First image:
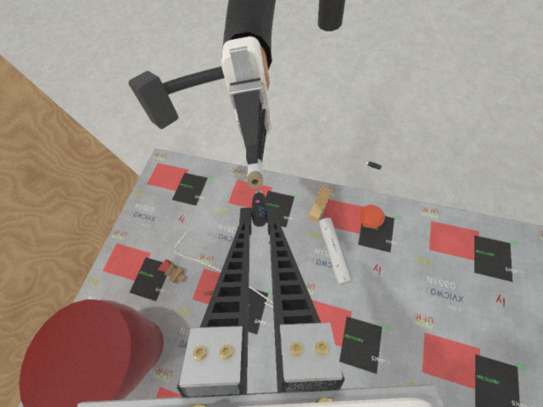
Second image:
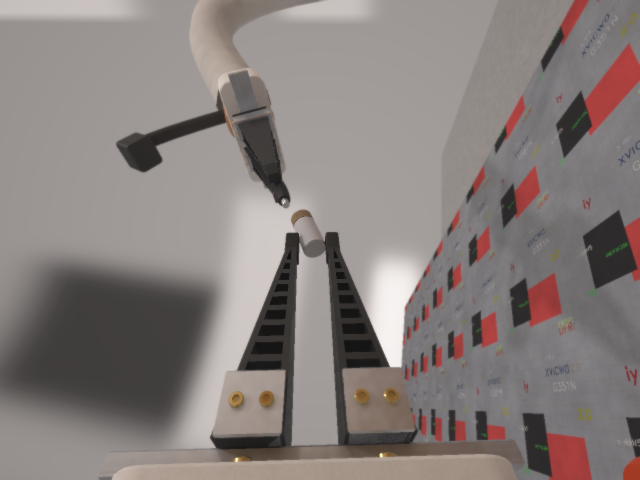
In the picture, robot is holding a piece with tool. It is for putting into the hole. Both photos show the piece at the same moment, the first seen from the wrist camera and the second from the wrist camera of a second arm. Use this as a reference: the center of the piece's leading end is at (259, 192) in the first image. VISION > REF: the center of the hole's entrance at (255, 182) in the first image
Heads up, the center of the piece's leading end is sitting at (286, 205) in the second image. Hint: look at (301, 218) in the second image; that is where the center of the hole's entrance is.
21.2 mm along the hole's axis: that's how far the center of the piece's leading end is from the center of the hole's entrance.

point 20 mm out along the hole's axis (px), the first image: (255, 197)
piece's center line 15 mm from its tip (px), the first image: (259, 206)
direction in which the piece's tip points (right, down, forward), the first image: [-0.05, -0.61, 0.79]
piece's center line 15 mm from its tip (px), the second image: (281, 193)
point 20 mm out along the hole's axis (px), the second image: (293, 200)
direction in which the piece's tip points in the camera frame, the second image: [0.30, 0.61, -0.73]
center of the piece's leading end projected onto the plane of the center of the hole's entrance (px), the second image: (294, 224)
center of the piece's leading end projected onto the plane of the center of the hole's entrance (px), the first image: (258, 176)
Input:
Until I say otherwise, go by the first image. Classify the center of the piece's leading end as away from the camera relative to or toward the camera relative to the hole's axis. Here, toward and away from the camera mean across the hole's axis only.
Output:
toward
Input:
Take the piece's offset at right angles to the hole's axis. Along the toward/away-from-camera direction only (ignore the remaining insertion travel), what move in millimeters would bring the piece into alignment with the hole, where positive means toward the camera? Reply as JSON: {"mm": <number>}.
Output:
{"mm": -4.9}
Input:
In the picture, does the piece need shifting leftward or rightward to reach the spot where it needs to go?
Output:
It needs shifting leftward.
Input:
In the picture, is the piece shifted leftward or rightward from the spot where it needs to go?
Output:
It's shifted rightward.
